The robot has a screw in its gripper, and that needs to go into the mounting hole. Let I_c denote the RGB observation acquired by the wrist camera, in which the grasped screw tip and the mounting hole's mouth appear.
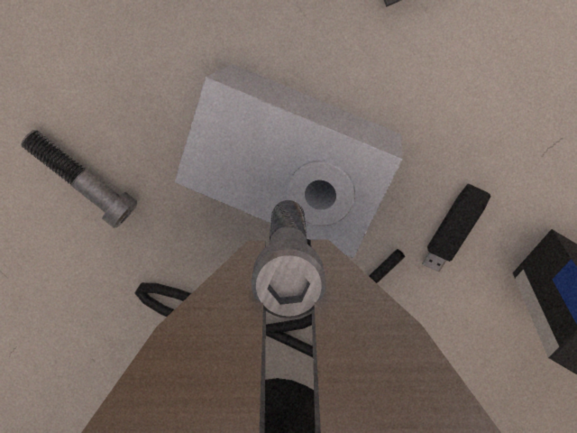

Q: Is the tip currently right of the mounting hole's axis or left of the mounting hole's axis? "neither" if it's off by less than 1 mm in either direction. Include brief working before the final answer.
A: Tip at [288, 215], mounting hole at [320, 195]
Gap along the axis ≈ 26.6 mm
Pushed straight in, it lands at [301, 185]
Its miss has a component of 20.7 px left
Scale that way ≈ 2.9 px/mm
Offset = 20.7 / 2.9 = 7.1 mm
Answer: left
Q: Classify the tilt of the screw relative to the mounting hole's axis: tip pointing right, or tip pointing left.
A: left
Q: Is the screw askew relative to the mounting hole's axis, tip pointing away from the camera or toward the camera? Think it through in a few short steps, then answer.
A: If it were straight, the screw would be seen about 25° from end-on
It's seen about 16° from end-on
Its back end leans 25 - 16 = 9° toward the camera, so its tip points away from the camera
Answer: away
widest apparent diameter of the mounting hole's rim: 32 px
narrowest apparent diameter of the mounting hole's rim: 29 px
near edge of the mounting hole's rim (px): [326, 181]
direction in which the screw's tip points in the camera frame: [0.00, -0.28, 0.96]
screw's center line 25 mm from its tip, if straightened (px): [270, 252]
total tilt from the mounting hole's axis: 12°
